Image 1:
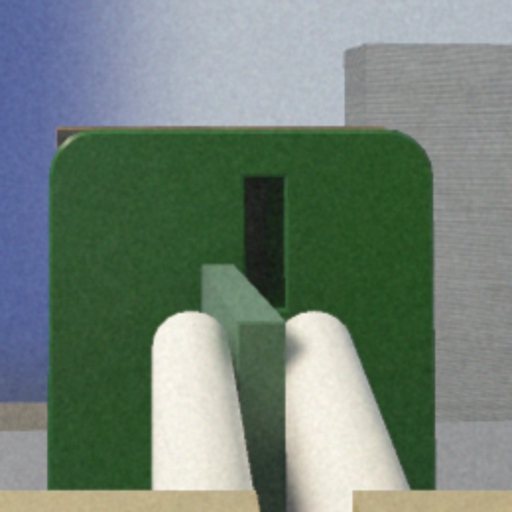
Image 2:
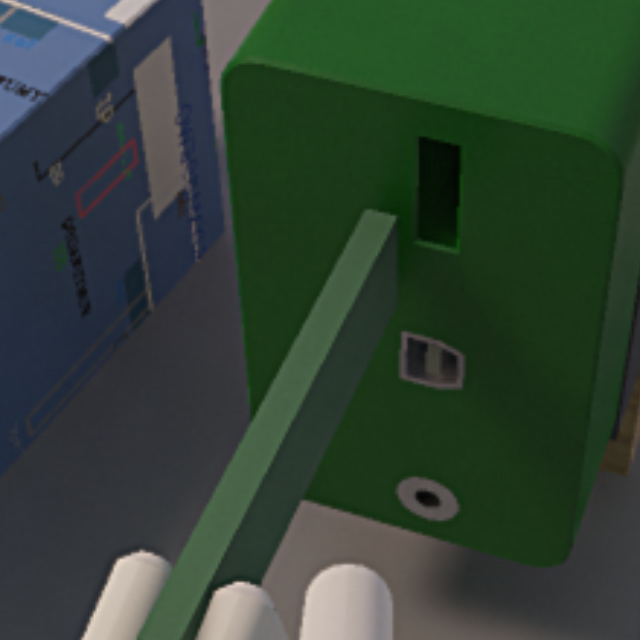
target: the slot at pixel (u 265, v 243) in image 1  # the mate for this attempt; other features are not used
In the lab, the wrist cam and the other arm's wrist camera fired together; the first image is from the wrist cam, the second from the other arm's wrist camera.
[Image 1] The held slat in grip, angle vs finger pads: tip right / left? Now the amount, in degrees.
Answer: 0°
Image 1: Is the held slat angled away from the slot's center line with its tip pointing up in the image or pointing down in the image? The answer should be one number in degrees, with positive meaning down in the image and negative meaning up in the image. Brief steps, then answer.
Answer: Tip at [217, 326]
50 mm back along its center line: [244, 383]
If it were straight, that would be at [244, 383]
The difference has a component of 0.0 px down in the image
At about 9.87 px/mm, that's 0.0 / 9.87 = 0.0 mm
Its back end leans asin(0.0 / 50) = 0° that way
Final answer: 0
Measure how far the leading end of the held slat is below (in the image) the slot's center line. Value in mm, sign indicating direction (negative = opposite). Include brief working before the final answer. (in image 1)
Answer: Tip at [217, 326], slot at [265, 243]
Gap along the axis ≈ 2.3 mm
Pushed straight in, it lands at [216, 324]
Its miss has a component of 81.3 px down in the image
Scale that way ≈ 7.22 px/mm
Offset = 81.3 / 7.22 = 11.3 mm
Final answer: 11.3
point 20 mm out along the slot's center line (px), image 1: [279, 252]
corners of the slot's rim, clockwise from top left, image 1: [244, 177], [284, 177], [285, 308], [245, 308]
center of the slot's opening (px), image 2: [437, 196]
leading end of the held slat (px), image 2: [382, 257]
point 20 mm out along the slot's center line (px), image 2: [385, 301]
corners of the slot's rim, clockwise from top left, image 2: [418, 137], [460, 147], [455, 251], [416, 241]
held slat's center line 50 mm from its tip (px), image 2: [234, 546]
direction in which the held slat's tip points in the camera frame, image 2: [0.34, -0.69, 0.64]
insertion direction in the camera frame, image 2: [0.34, -0.69, 0.64]
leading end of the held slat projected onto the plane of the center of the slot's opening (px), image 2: [388, 246]
